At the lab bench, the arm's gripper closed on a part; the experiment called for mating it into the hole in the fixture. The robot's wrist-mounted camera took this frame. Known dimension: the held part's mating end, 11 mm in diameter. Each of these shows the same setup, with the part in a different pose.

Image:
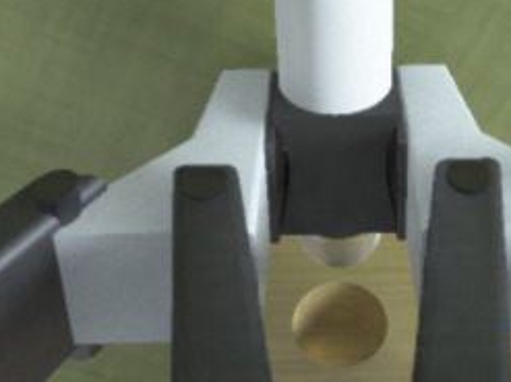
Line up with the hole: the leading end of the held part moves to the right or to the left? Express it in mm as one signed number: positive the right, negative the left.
-0.2
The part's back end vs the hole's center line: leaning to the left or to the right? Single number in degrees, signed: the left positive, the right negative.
0

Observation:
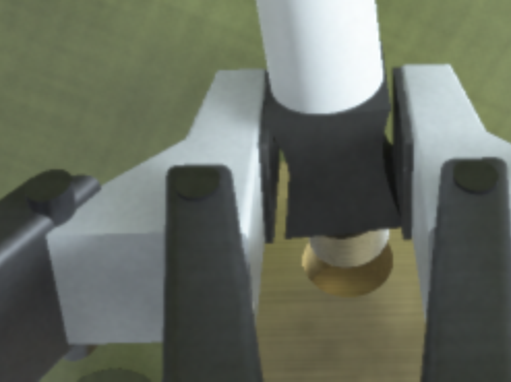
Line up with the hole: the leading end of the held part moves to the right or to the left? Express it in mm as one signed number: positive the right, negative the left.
-0.2
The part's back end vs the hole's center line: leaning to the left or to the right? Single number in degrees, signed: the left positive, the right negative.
5

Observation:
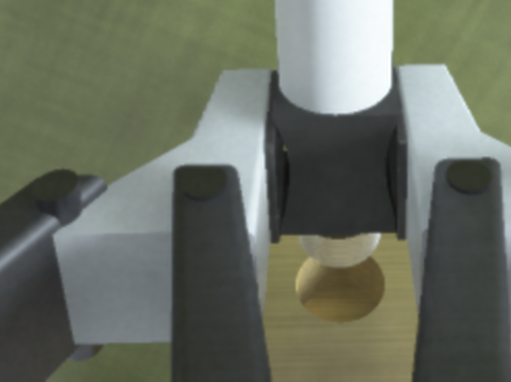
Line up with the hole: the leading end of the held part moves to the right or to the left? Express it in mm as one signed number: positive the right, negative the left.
0.0
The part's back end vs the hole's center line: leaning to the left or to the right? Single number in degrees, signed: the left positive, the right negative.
0
